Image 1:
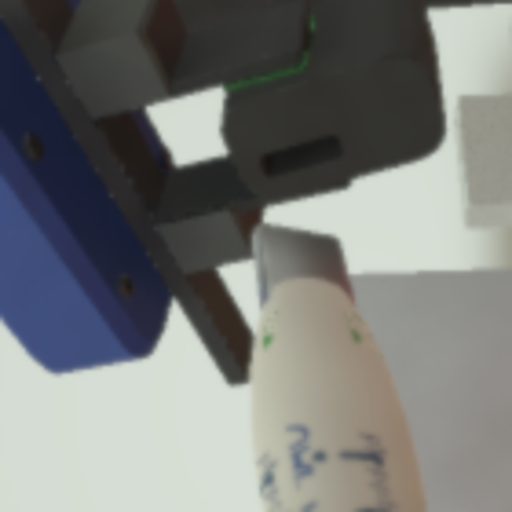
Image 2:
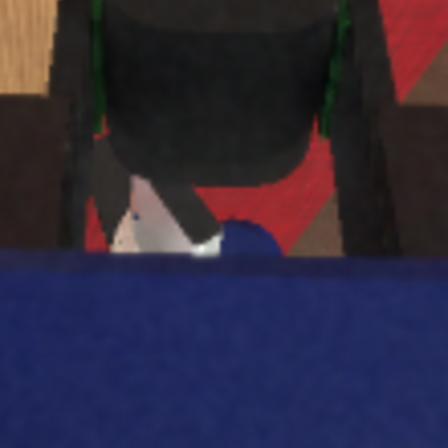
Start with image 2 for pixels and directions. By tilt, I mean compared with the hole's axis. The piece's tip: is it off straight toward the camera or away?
Toward, by 8°.
